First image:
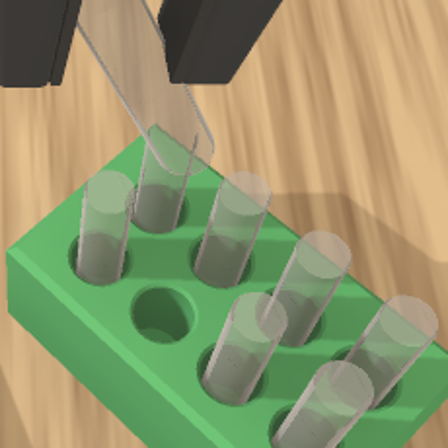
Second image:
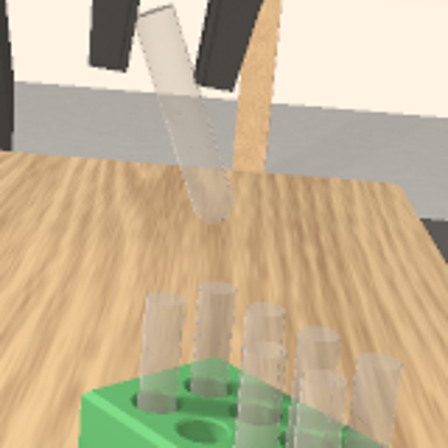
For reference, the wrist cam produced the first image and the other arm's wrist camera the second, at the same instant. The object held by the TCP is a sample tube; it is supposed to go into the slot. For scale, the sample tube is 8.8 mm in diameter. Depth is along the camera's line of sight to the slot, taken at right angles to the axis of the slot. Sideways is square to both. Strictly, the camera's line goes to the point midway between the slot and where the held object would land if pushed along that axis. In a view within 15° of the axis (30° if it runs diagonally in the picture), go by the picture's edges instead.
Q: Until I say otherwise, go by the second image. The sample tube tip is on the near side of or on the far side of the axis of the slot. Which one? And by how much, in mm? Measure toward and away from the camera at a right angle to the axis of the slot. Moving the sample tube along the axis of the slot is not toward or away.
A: Far side, 4.8 mm
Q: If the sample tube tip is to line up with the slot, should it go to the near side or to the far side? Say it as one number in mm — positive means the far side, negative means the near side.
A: -4.8
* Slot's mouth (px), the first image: [163, 313]
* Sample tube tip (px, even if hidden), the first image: [191, 159]
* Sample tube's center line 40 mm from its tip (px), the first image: [111, 15]
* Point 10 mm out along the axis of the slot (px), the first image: [170, 290]
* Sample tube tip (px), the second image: [218, 220]
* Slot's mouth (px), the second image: [203, 429]
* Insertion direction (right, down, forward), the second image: [-0.06, 0.96, 0.29]
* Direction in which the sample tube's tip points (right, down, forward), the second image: [0.31, 0.91, 0.27]
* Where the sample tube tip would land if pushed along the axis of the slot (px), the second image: [200, 419]
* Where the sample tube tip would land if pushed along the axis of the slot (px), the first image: [157, 289]
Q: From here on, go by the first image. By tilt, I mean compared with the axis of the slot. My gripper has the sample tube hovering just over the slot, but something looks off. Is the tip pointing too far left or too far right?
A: Too far right.
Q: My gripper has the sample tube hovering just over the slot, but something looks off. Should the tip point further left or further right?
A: Further left.
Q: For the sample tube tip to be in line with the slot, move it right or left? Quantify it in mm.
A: Right, 2.2 mm
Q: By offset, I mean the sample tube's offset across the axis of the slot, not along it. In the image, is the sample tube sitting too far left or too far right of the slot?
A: Left
